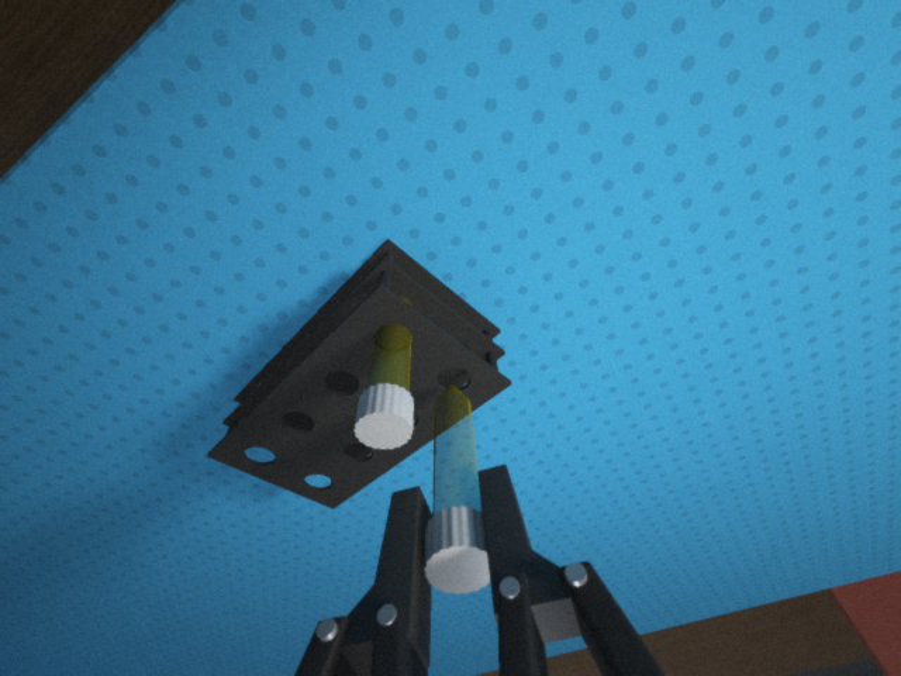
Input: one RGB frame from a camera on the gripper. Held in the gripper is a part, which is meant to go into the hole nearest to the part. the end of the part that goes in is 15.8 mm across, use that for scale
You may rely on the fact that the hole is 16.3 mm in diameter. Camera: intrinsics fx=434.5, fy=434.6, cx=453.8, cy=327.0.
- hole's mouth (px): (453, 379)
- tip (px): (451, 389)
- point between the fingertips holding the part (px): (454, 494)
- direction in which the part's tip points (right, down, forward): [-0.03, -0.42, 0.91]
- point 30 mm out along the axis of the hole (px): (457, 430)
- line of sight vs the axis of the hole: 44.5 degrees
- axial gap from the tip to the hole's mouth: 4.9 mm
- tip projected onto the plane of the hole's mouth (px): (451, 381)

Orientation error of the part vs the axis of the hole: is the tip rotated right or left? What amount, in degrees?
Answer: right, 0.2 degrees

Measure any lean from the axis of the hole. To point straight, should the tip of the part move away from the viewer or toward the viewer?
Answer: toward
